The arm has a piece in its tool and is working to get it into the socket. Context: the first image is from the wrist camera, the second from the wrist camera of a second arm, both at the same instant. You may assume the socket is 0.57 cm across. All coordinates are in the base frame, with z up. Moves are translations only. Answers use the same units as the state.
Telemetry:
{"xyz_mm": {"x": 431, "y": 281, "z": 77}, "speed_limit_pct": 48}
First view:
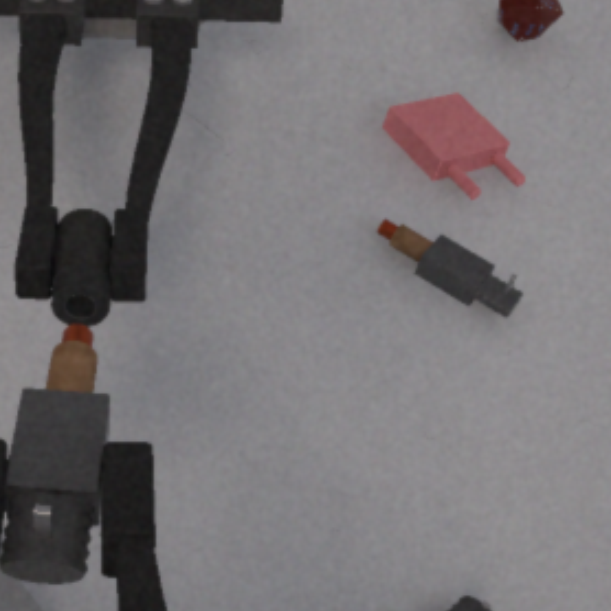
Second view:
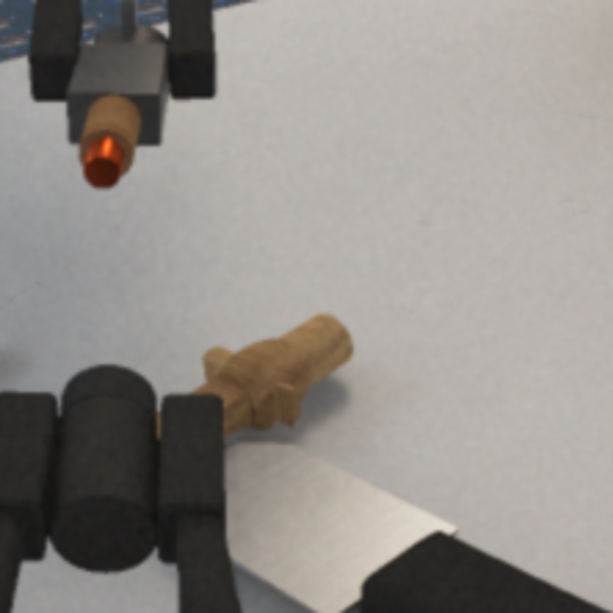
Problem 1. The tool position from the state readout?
{"x": 431, "y": 281, "z": 77}
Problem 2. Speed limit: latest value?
48%
